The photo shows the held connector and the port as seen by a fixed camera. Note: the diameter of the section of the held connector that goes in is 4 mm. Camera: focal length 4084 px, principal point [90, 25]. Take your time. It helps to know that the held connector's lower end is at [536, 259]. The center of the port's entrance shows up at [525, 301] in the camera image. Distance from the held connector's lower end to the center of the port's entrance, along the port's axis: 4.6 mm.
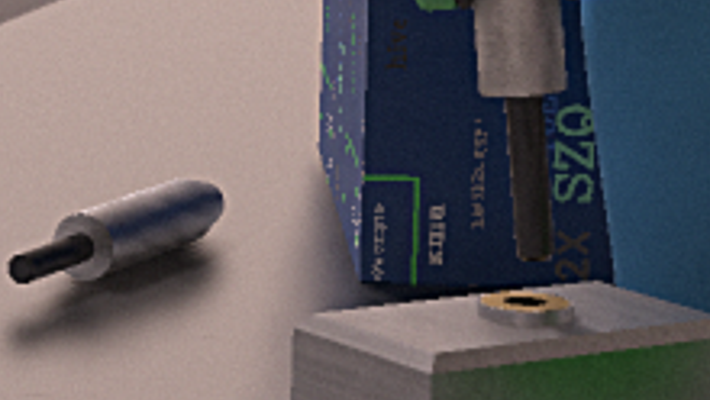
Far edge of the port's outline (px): [525, 297]
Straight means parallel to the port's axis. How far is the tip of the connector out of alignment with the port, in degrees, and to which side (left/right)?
7 degrees, right
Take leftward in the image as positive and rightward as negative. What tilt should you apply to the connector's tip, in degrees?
7°
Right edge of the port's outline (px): [547, 302]
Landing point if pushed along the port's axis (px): [534, 302]
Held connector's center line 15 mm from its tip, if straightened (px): [541, 118]
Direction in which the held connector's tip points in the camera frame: [0.09, 0.99, 0.12]
